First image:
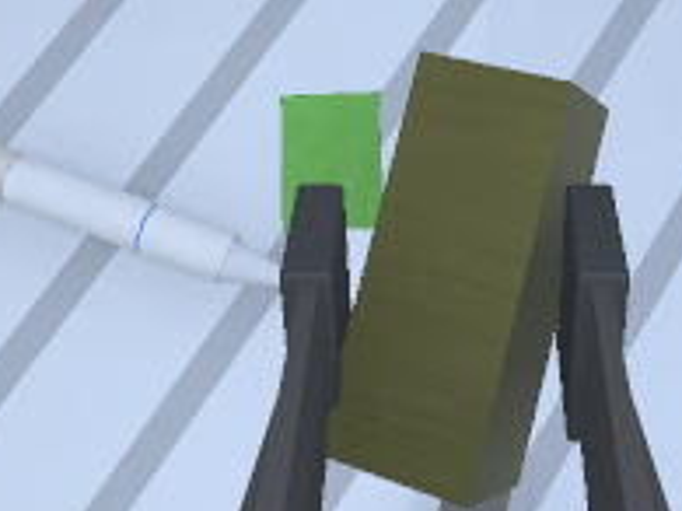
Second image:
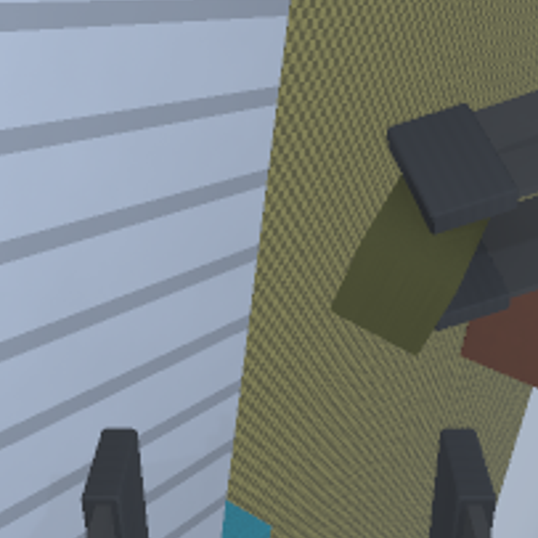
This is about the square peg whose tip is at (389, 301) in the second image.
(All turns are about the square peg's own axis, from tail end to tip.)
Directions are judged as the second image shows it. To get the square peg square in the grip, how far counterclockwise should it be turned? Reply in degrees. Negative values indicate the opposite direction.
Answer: +21
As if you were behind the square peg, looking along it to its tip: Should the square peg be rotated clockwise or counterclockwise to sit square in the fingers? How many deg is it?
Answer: Clockwise, 21°
